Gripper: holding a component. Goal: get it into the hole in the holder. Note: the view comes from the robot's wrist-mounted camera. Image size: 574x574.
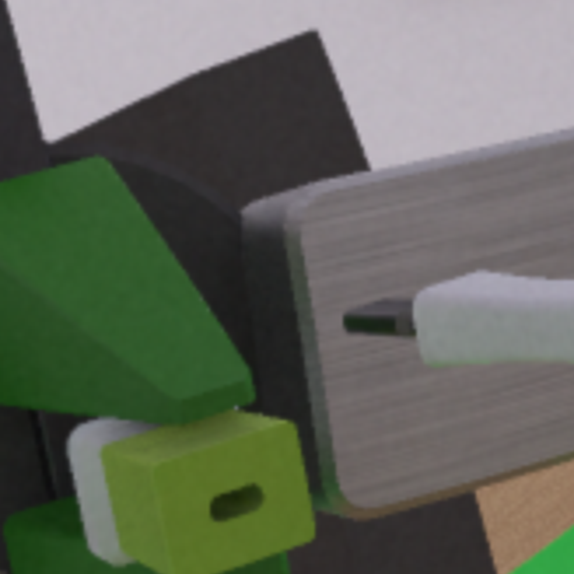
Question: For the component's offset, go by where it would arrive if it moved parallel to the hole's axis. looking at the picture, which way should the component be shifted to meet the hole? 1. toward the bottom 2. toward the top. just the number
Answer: 1
